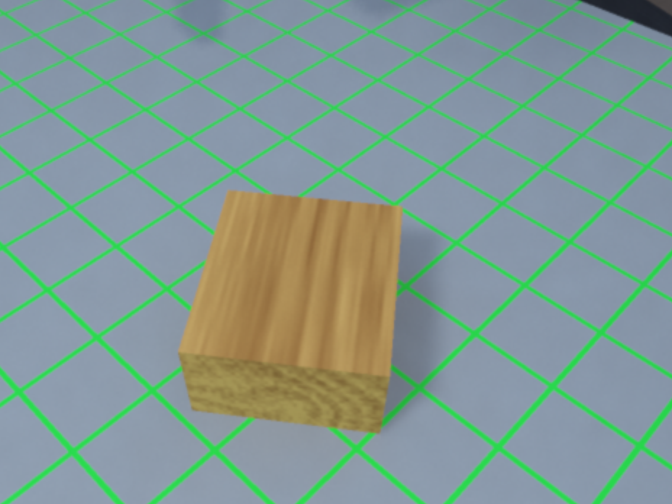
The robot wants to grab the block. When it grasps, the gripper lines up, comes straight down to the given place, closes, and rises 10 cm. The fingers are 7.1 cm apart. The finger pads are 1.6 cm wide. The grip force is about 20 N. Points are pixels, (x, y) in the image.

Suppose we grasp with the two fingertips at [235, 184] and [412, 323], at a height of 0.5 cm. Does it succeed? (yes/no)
no
